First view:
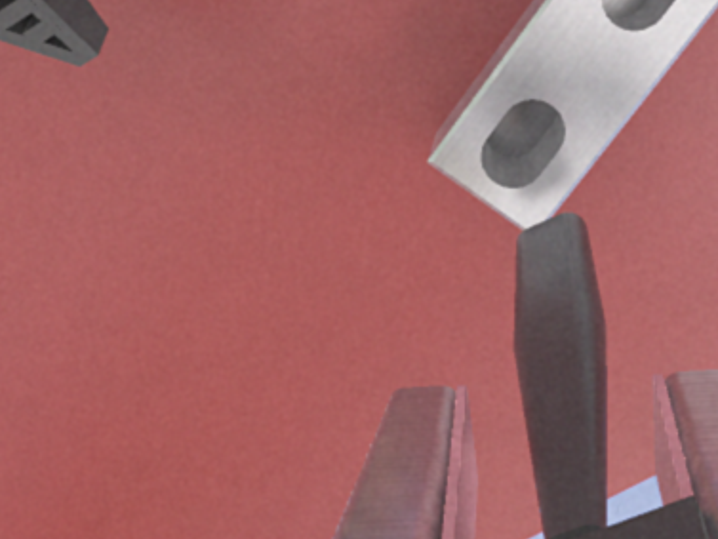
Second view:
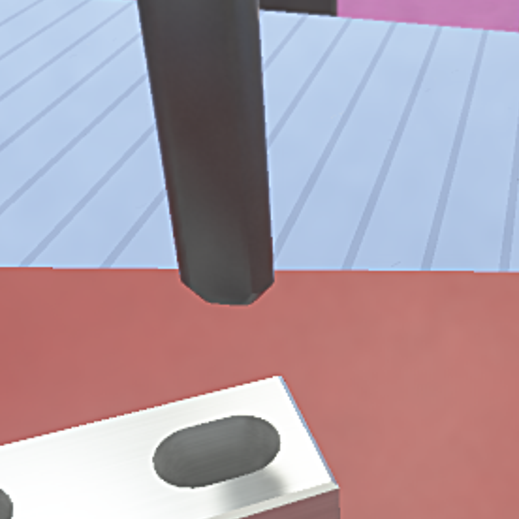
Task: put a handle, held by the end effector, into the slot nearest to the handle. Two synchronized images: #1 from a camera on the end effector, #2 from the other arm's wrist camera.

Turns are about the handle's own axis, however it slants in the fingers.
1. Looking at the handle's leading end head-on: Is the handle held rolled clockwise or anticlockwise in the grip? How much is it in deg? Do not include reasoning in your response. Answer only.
Clockwise, 20 degrees
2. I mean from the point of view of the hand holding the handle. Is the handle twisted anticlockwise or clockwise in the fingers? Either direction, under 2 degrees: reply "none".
Anticlockwise
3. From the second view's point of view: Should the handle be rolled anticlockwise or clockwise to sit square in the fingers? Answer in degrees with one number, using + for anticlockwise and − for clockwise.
-20
